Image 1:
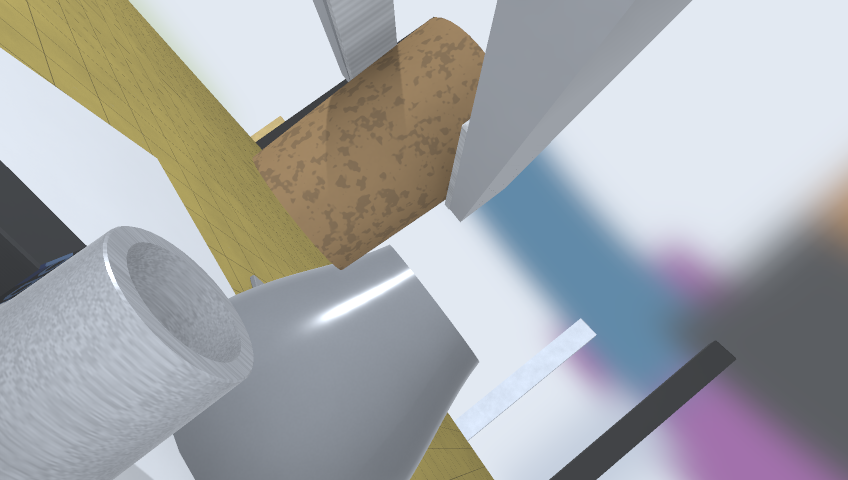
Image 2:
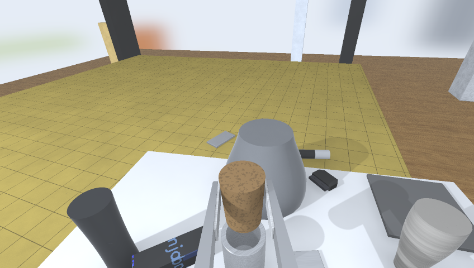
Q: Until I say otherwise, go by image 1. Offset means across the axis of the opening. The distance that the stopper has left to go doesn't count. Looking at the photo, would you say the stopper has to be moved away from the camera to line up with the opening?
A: Yes
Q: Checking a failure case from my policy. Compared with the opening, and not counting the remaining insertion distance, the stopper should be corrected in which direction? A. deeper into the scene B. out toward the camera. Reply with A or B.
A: A
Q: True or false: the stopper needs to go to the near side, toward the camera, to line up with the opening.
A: False
